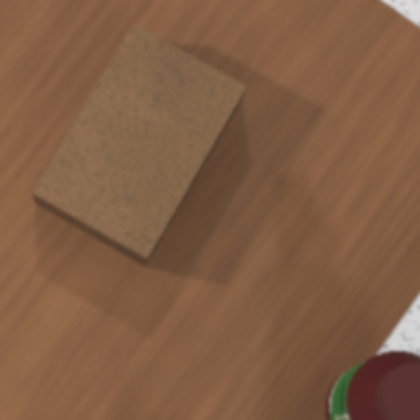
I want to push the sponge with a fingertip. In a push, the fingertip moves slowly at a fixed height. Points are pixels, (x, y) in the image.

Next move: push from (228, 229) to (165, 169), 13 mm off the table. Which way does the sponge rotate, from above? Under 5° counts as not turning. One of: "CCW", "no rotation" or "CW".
no rotation
